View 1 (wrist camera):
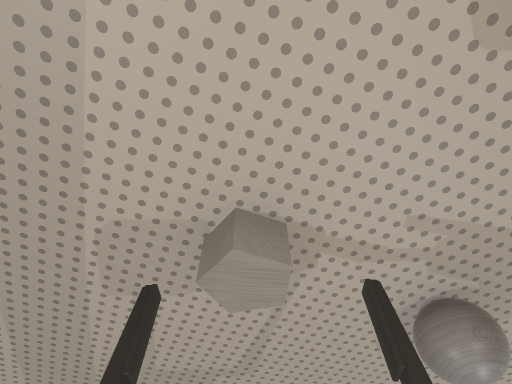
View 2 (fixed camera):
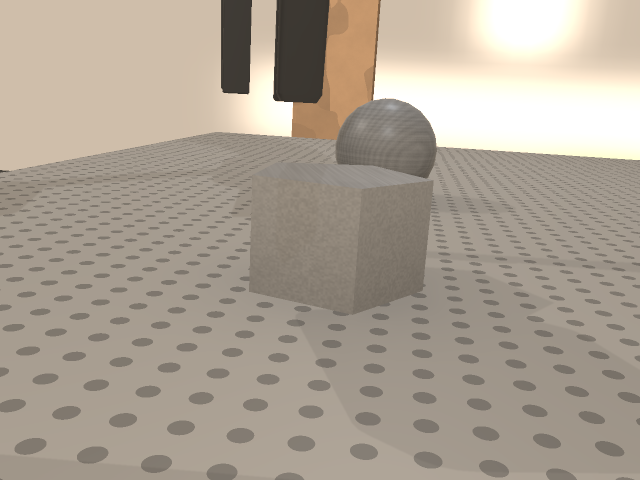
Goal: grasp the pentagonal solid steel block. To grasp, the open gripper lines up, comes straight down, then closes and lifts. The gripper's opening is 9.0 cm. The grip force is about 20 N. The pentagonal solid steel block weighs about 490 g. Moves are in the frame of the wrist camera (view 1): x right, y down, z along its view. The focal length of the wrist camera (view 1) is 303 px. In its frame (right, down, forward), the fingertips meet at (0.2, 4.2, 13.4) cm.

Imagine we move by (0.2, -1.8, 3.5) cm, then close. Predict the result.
It slips out as the fingers close.

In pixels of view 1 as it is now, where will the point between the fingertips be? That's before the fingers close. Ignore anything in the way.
(264, 235)

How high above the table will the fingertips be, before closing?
1.6 cm

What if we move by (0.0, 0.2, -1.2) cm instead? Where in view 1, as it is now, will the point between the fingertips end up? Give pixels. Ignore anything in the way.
(261, 302)

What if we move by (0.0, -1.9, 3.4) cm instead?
(260, 233)

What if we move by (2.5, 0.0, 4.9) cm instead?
(301, 263)

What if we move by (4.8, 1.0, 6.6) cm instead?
(332, 271)

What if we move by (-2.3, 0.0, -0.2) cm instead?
(207, 289)

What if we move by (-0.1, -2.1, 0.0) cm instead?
(258, 240)

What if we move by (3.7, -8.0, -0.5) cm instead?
(348, 103)
